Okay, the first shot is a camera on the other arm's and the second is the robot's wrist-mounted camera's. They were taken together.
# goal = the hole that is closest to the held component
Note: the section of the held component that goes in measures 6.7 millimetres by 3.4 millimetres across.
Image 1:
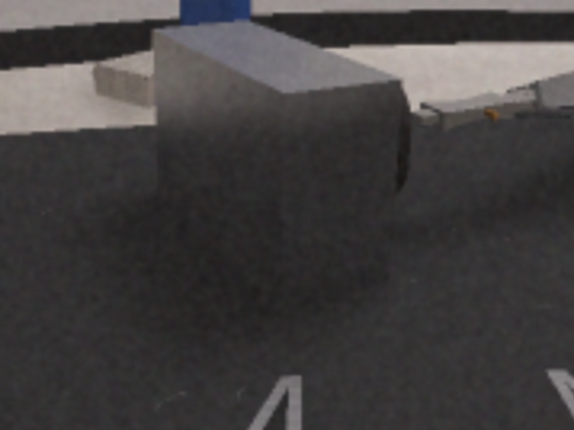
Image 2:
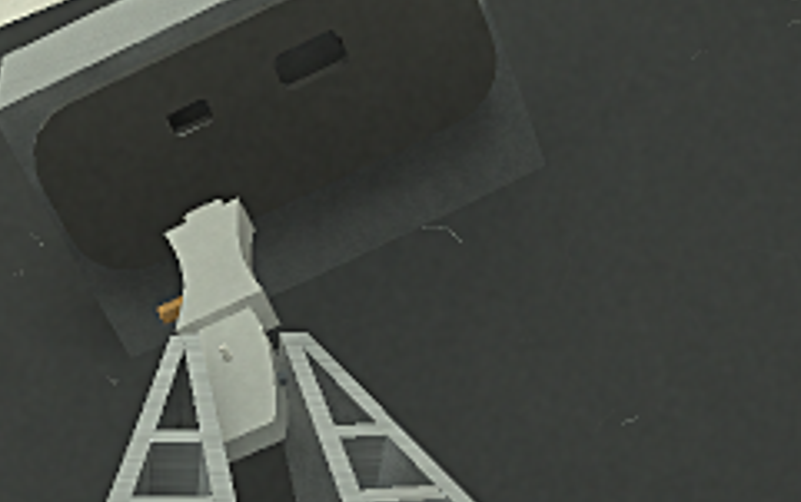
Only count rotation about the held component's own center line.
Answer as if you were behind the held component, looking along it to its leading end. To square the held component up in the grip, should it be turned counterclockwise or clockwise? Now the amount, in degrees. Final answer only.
28° clockwise
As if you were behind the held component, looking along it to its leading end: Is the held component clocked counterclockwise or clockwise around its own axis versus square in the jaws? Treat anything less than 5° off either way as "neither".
Counterclockwise
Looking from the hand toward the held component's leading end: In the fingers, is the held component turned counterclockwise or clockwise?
Counterclockwise
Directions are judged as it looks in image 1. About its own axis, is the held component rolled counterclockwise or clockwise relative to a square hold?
Clockwise
